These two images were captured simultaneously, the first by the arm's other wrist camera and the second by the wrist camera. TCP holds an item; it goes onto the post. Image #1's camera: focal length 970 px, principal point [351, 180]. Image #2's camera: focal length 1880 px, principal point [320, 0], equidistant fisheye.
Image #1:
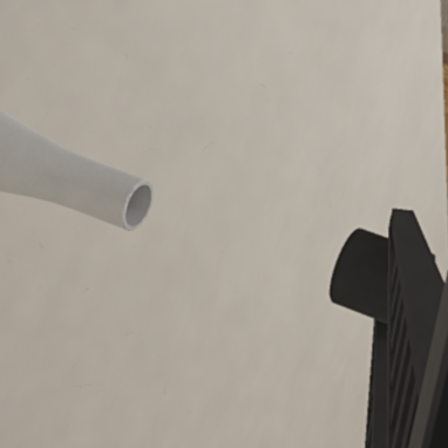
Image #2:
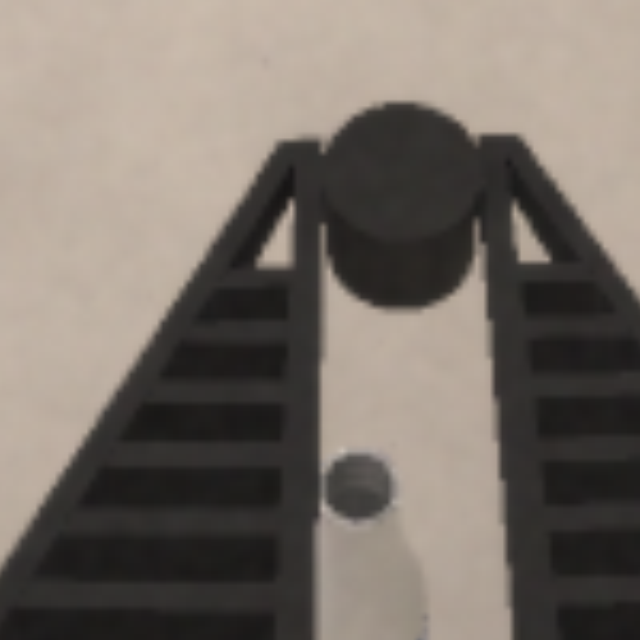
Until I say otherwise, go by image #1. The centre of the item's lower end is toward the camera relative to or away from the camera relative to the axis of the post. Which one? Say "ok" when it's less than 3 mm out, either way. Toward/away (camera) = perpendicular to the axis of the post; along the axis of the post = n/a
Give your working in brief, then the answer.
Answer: Image #1: leading end at [345, 265], post at [138, 205]
Image #2: leading end at [401, 245], post at [358, 486]
Let g be the gap along the axis, d the offset away from image #1's camera, and s the offset downward in image #1
s ≈ -3.2 mm
In image #1 it looks 40.4 mm out along the axis: 0.88 g + 0.47 d = 40.4
In image #2 it looks 5.4 mm across the axis (right is positive): 0.64 d + 0.77 s = 5.4
Solving: g = 39.3 mm, d = 12.3 mm
=> Away
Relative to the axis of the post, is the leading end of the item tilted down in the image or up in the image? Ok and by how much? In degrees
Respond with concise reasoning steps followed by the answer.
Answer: Leading end at [345, 265]
10 mm back along its center line: [393, 282]
If it were straight, that would be at [393, 282]
The difference has a component of 0.0 px down in the image
At about 5.31 px/mm, that's 0.0 / 5.31 = 0.0 mm
Its tail end leans asin(0.0 / 10) = 0° that way
=> 0°
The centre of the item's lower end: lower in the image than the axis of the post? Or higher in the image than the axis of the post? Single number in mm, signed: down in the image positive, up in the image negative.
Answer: -3.2
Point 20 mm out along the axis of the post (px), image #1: [229, 239]
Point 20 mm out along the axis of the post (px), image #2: [355, 422]
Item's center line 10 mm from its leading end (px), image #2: [401, 197]
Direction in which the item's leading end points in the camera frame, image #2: [0.03, 0.58, 0.81]
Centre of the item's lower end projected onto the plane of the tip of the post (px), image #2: [399, 397]
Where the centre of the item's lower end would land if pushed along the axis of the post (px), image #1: [171, 200]
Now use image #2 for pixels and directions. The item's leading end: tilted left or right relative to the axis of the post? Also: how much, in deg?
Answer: 0°
